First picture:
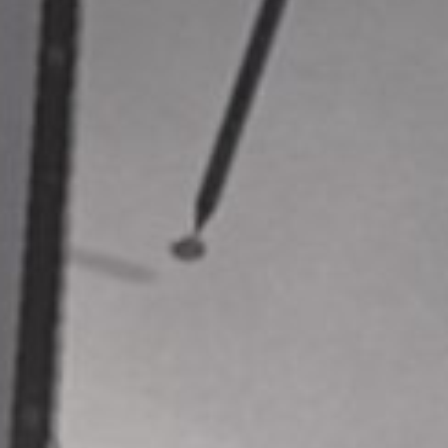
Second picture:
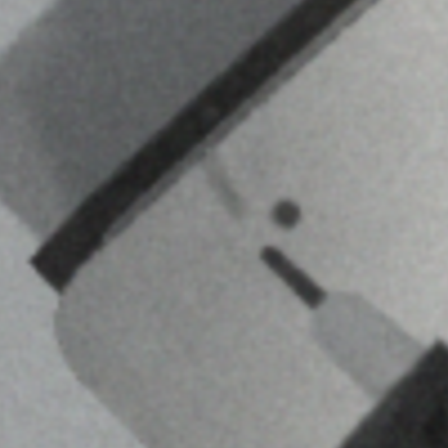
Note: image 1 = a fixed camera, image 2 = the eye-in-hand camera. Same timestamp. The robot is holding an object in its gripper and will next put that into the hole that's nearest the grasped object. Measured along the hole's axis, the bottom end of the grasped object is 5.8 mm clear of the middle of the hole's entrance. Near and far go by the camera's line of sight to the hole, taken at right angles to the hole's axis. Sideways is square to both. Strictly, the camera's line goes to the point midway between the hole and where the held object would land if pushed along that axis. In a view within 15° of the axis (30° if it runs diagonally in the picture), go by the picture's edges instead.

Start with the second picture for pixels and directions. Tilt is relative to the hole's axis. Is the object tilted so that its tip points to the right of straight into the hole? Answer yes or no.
no
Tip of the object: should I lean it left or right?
Right.
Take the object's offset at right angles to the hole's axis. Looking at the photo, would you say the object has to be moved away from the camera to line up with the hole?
No
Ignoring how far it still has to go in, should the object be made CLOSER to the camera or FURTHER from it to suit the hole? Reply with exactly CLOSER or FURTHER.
CLOSER
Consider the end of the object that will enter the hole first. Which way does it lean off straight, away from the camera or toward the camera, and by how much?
Away from the camera, 13.5°
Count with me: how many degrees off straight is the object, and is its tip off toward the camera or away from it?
13.5 degrees, away from the camera.
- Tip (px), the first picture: (195, 235)
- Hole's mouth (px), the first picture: (187, 247)
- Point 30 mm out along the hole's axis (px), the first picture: (214, 44)
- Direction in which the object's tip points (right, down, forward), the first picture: [-0.22, 0.79, 0.57]
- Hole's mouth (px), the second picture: (285, 214)
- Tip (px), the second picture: (263, 248)
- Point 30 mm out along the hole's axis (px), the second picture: (251, 298)
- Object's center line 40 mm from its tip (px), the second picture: (363, 341)
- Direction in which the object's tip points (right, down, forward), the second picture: [-0.38, -0.12, 0.92]
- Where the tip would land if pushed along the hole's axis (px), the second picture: (269, 234)
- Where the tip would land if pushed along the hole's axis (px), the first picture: (190, 271)
